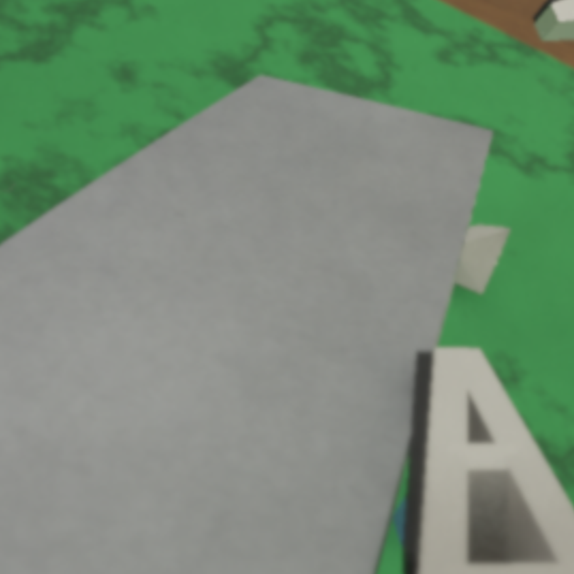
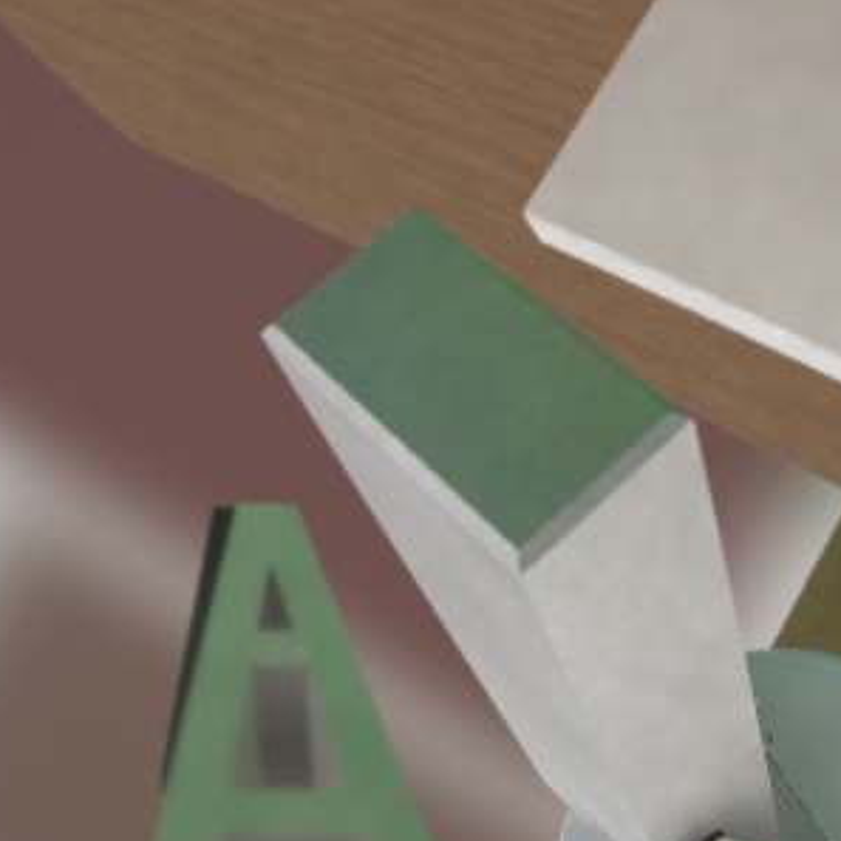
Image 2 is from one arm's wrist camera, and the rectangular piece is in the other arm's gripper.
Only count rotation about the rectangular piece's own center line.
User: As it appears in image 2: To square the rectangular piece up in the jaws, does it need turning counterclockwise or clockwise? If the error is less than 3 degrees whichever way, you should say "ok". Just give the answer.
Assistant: clockwise

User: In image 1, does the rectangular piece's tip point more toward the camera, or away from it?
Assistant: away
